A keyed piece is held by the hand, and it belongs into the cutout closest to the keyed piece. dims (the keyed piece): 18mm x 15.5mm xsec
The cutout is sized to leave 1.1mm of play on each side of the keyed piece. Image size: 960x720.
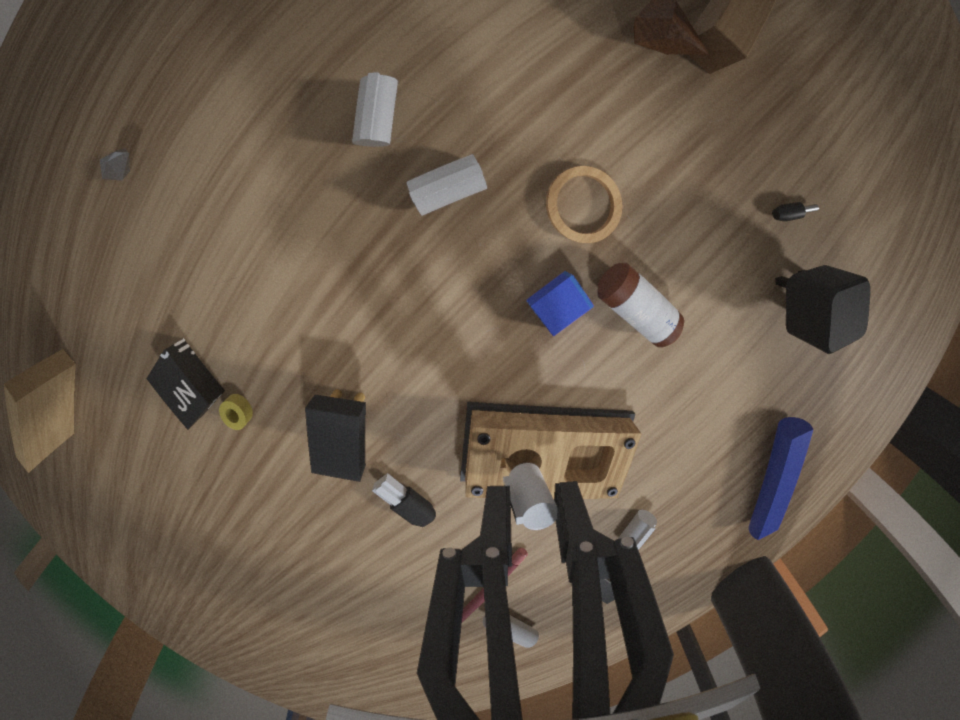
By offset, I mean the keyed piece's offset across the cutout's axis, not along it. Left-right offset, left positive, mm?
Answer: 1.0 mm
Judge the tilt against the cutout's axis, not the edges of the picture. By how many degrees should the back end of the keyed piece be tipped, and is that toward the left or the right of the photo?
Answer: 6°, toward the left.
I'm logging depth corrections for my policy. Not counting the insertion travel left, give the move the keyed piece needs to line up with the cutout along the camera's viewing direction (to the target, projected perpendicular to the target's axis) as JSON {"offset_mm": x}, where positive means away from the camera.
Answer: {"offset_mm": -1.3}
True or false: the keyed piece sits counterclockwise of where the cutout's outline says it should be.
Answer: True.
